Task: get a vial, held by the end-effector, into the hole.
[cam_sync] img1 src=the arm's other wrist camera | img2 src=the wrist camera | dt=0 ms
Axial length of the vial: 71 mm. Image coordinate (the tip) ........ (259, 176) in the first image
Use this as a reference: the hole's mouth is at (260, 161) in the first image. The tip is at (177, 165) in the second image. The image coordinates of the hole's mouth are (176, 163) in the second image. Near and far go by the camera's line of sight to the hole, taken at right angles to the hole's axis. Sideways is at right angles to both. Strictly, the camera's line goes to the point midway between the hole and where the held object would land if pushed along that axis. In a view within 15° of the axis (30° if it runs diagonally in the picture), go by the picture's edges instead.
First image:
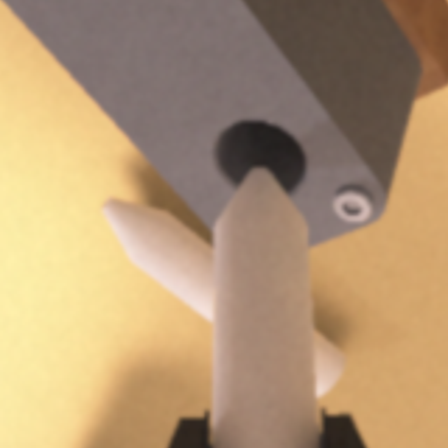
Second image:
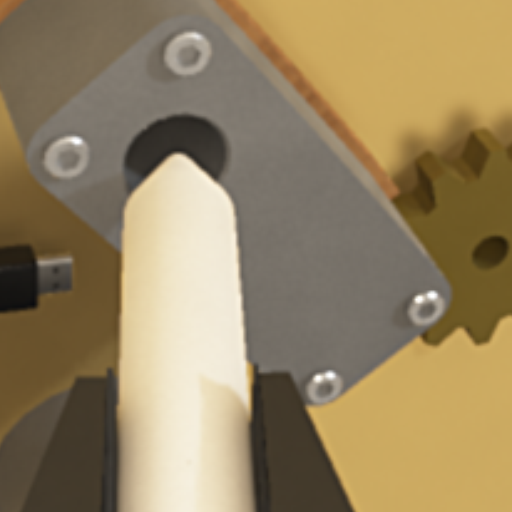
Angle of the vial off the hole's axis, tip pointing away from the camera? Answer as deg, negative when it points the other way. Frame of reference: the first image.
5
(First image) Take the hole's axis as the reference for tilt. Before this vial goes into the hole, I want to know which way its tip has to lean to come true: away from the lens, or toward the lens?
Toward the lens
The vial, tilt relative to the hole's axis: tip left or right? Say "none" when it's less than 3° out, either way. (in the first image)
Left
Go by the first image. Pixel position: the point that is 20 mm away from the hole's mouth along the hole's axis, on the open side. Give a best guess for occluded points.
(227, 251)
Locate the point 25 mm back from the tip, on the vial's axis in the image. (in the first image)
(262, 294)
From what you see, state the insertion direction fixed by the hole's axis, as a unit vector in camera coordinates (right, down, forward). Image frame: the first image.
[0.25, -0.83, 0.50]
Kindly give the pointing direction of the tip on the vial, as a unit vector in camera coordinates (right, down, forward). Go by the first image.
[-0.01, -0.85, 0.53]
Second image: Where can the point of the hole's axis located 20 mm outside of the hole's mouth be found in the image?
(219, 243)
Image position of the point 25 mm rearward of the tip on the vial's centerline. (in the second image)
(180, 276)
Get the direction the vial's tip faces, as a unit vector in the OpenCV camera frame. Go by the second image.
[-0.01, -0.72, 0.69]
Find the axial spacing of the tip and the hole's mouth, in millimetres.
2 mm
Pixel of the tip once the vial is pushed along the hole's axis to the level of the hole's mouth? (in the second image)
(173, 157)
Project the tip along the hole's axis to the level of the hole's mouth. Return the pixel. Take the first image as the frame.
(262, 167)
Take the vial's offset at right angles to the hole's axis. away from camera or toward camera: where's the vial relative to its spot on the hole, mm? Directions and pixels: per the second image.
toward camera, 1 mm
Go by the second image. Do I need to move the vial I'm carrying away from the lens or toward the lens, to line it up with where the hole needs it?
I need to move it away from the lens.
